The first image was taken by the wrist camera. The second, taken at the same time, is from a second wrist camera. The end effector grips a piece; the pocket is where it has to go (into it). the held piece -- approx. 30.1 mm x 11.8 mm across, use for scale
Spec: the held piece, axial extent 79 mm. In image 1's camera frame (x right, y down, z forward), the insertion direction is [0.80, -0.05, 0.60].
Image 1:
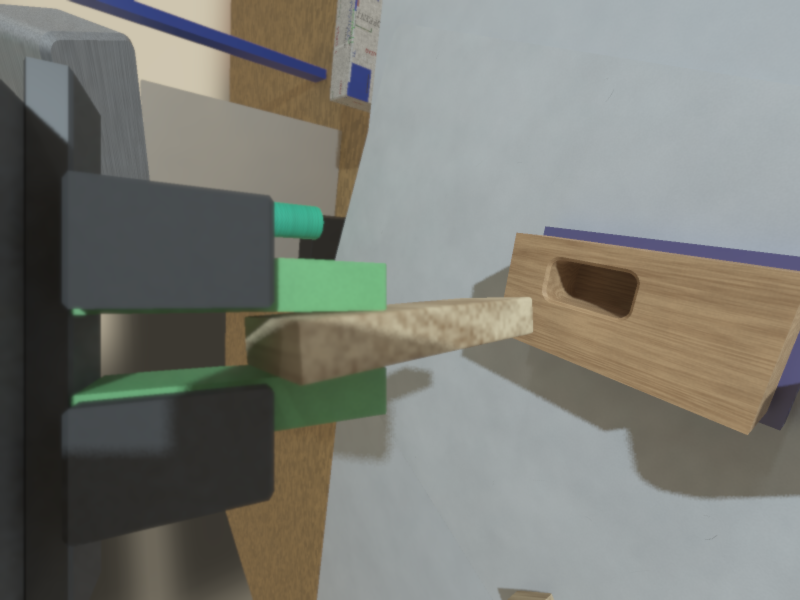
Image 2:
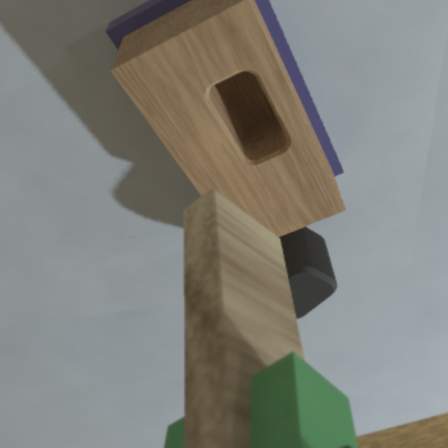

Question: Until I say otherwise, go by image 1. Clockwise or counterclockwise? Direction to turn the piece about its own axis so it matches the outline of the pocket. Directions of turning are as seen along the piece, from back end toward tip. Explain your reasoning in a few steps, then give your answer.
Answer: Across its tip, its midline runs from [492, 297] to [493, 331]
Matched to the pocket, that would run from [496, 298] to [489, 330]
So it's rolled about 15° counterclockwise
=> Clockwise

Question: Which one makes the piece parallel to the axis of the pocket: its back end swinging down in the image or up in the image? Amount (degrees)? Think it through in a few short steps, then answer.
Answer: Tip at [492, 314]
50 mm back along its center line: [379, 330]
If it were straight, that would be at [372, 327]
The difference has a component of 2.8 px down in the image
At about 3.79 px/mm, that's 2.8 / 3.79 = 0.7 mm
Its back end leans asin(0.7 / 50) = 1° that way, so its tip points up in the image
=> Up, 1°

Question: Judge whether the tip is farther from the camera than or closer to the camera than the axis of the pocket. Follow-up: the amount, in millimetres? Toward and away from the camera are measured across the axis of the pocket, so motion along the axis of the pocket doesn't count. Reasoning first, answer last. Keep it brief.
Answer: Image 1: tip at [492, 314], pocket at [585, 287]
Image 2: tip at [234, 225], pocket at [249, 120]
Let g be the gap along the axis, d the offset away from image 1's camera, and s the offset downward in image 1
s ≈ 7.4 mm
In image 1 it looks 29.4 mm out along the axis: 0.44 g + 0.9 d - 0.04 s = 29.4
In image 2 it looks 29.3 mm out along the axis: 0.5 g - 0.68 d + 0.54 s = 29.3
Solving: g = 57.4 mm, d = 5.0 mm
=> Farther, 5.0 mm

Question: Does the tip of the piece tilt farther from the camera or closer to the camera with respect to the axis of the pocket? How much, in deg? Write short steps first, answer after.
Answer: Tip at [492, 314]
50 mm back along its center line: [379, 330]
If it were straight, that would be at [372, 327]
The difference has a component of 6.4 px closer to the camera
At about 2.05 px/mm, that's 6.4 / 2.05 = 3.1 mm
Its back end leans asin(3.1 / 50) = 4° that way, so its tip points farther from the camera
=> Farther, 4°

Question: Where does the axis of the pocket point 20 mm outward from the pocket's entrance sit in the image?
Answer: [561, 288]

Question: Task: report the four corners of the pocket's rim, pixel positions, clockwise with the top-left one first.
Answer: [551, 258], [638, 274], [625, 321], [542, 297]

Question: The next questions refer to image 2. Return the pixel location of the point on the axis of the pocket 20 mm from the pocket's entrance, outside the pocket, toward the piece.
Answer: [253, 148]

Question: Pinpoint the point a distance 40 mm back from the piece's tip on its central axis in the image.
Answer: [247, 349]

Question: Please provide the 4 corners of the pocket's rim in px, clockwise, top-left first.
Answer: [204, 91], [251, 68], [291, 146], [248, 165]

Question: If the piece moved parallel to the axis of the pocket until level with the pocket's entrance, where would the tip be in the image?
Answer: [227, 125]

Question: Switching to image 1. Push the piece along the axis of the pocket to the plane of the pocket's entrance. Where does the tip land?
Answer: [576, 305]
